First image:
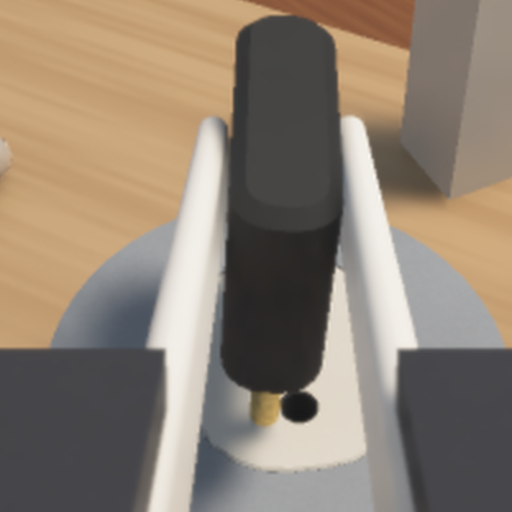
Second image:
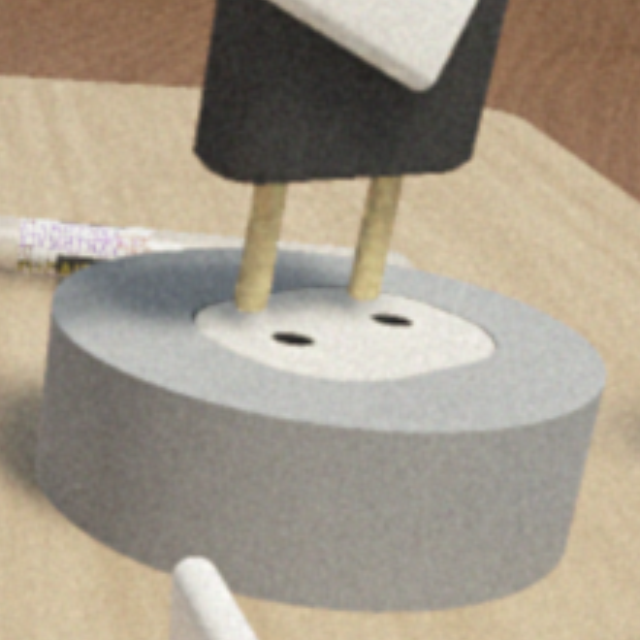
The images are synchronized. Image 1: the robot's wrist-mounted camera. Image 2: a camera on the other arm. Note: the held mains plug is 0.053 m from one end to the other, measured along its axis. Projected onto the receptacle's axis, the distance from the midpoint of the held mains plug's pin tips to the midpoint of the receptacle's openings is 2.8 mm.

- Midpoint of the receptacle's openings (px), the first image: [290, 355]
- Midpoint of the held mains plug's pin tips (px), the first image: [264, 363]
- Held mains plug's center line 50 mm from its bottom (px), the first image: [285, 119]
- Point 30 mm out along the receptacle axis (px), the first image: [295, 223]
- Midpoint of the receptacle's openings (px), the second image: [343, 329]
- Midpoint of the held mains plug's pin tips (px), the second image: [306, 302]
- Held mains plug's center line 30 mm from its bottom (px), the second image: [349, 83]
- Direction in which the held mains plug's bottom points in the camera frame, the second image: [-0.09, 0.90, 0.43]
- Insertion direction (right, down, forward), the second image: [-0.06, 0.92, 0.40]
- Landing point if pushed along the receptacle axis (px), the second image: [303, 322]
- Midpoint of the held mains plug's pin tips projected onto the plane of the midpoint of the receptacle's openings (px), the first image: [264, 374]

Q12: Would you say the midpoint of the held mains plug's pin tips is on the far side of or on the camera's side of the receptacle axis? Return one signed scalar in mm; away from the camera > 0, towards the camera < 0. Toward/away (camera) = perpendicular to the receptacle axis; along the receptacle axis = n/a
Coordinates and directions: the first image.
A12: -4

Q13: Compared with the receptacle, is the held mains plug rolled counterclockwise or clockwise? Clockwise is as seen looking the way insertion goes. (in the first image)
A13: Clockwise

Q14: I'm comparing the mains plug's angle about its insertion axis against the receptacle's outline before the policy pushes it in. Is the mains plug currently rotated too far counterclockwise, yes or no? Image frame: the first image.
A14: No.

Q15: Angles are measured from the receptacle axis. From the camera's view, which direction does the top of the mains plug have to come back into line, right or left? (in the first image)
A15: Left
